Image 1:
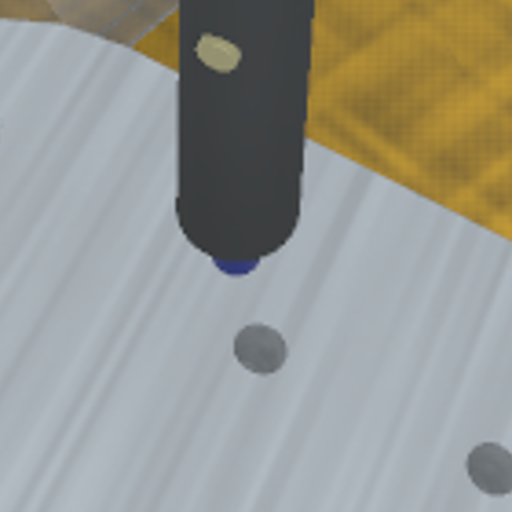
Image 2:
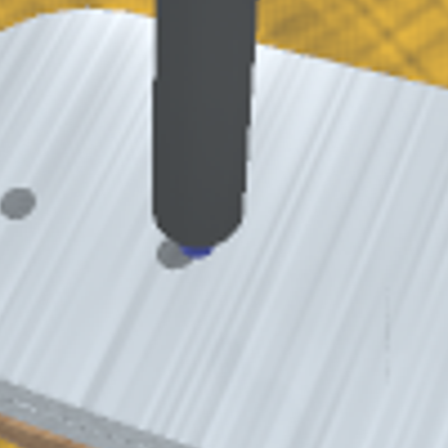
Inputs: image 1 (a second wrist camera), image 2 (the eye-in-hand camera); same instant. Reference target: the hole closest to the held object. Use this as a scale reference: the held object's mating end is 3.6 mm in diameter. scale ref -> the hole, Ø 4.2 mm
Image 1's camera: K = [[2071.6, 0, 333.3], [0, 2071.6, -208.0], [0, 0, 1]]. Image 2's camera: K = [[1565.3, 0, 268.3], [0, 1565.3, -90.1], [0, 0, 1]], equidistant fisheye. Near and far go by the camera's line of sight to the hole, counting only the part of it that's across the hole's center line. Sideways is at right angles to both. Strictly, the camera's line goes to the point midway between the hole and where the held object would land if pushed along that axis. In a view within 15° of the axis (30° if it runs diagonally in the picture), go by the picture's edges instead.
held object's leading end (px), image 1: x=236, y=255
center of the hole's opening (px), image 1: x=260, y=348
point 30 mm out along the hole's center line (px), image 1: x=367, y=134
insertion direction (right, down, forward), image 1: [-0.26, 0.66, 0.71]
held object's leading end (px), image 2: x=196, y=243
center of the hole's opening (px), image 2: x=176, y=252
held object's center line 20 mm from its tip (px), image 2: x=201, y=132
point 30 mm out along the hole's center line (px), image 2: x=111, y=91
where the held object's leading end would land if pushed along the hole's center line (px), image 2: x=209, y=278
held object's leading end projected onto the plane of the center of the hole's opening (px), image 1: x=214, y=303
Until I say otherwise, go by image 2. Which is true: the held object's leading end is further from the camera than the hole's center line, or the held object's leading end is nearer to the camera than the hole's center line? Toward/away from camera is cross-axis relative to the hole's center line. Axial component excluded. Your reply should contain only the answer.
nearer
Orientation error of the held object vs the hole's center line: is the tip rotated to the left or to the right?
left
